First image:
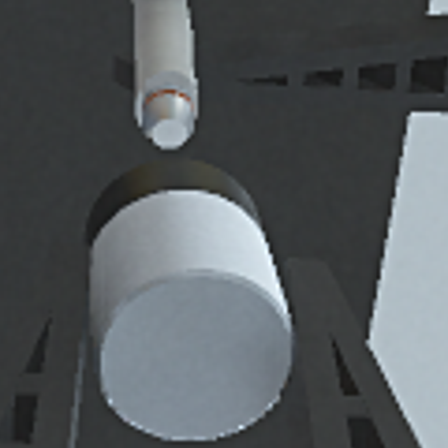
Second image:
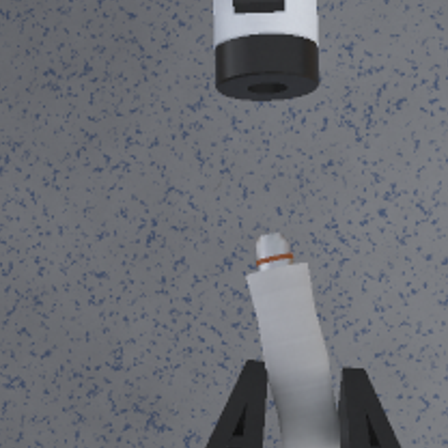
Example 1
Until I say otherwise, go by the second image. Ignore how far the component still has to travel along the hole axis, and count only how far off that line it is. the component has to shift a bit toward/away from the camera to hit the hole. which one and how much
away, 2.3 mm
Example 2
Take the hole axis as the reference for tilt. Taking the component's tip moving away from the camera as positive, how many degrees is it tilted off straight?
2.4°
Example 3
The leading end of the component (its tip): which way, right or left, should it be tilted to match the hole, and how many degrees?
Right, 10.1°
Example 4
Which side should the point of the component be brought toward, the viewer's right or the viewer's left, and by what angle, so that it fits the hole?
The viewer's right, 10.1°
